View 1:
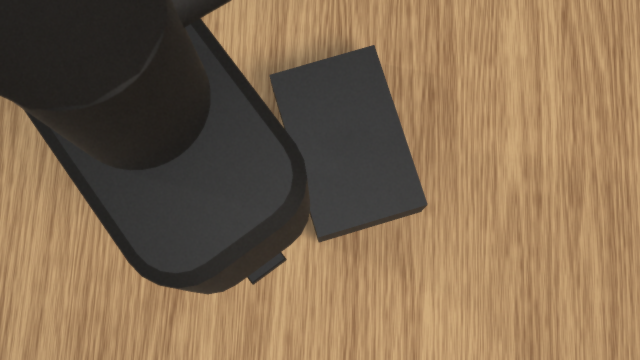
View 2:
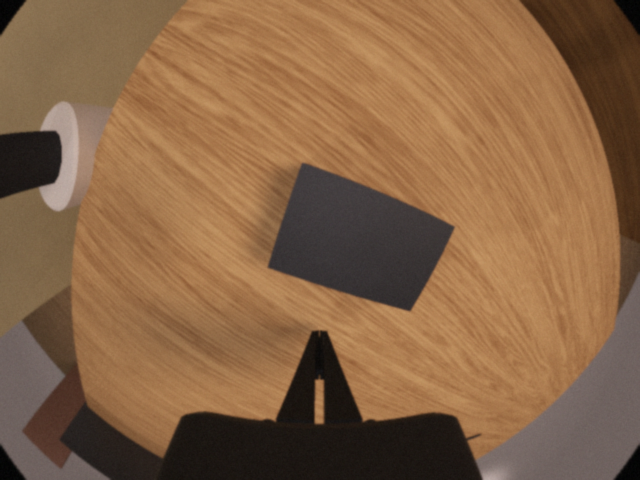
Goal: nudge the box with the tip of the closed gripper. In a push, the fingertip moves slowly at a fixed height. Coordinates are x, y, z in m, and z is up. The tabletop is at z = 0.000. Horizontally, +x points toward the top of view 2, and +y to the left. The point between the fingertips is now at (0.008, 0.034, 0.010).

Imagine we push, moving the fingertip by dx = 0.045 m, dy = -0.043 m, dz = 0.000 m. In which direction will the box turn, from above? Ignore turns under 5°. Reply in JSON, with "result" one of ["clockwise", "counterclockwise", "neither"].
{"result": "counterclockwise"}

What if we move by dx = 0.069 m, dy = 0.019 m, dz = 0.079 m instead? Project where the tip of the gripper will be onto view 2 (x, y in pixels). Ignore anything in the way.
(223, 329)

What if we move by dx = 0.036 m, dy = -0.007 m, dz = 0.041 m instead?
(335, 335)

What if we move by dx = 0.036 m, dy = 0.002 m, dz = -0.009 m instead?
(316, 278)
